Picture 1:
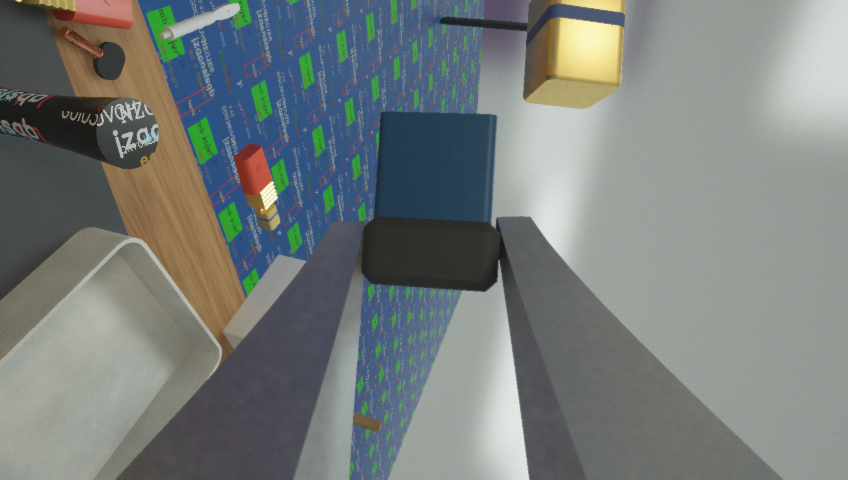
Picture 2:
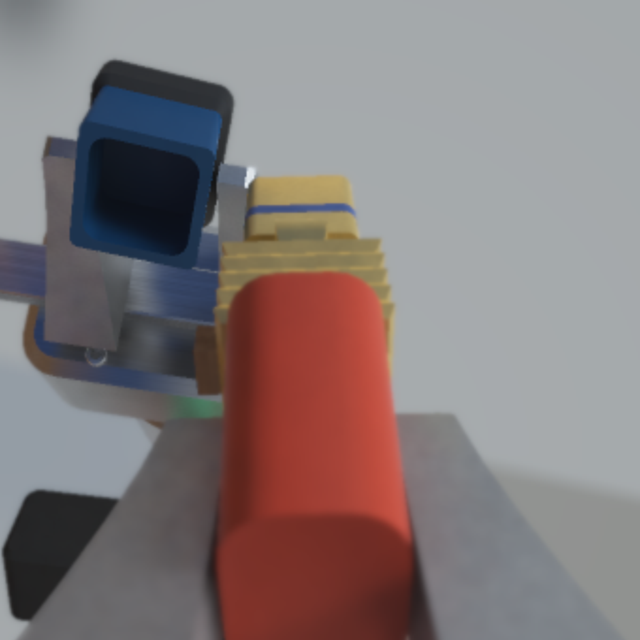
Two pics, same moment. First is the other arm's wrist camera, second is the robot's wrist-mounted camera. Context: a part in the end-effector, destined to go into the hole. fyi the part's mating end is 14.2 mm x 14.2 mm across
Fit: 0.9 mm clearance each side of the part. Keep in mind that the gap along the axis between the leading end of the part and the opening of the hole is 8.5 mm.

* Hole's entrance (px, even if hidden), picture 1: [442, 128]
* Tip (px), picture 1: [568, 95]
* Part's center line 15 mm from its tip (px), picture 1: [573, 16]
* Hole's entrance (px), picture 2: [140, 199]
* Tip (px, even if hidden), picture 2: [300, 223]
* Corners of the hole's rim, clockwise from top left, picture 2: [90, 133], [202, 159], [185, 259], [81, 237]
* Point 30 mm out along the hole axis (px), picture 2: [107, 294]
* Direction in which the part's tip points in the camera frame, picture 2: [-0.02, -0.61, 0.79]
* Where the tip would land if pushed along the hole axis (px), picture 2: [299, 200]
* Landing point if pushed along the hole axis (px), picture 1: [566, 140]
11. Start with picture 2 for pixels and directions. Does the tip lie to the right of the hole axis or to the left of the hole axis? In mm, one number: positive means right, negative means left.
+23
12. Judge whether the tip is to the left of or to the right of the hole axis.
Right
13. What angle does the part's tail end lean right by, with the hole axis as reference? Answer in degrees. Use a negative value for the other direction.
0
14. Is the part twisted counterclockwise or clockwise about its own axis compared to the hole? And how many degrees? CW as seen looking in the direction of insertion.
Counterclockwise, 15°
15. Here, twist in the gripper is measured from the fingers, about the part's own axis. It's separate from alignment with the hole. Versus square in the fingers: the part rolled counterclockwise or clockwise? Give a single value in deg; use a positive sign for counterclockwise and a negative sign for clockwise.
0
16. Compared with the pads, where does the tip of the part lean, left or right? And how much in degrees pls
Left, 1°
